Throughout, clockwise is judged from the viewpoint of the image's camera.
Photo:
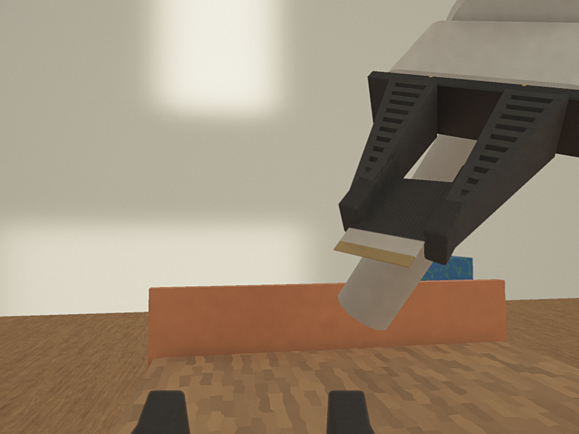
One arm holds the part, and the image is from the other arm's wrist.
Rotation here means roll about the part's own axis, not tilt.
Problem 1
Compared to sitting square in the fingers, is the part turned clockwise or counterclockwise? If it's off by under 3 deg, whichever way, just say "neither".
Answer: counterclockwise
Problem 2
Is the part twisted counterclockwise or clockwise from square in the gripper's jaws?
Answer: counterclockwise
